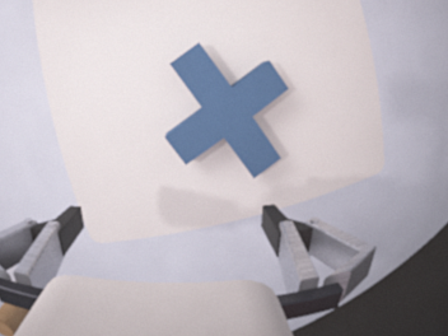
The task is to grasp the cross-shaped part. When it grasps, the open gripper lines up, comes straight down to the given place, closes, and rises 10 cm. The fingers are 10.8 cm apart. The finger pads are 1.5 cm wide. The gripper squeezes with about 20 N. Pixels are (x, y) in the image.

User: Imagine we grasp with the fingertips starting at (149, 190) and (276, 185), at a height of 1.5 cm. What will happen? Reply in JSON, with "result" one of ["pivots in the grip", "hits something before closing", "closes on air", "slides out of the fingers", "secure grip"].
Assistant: {"result": "closes on air"}
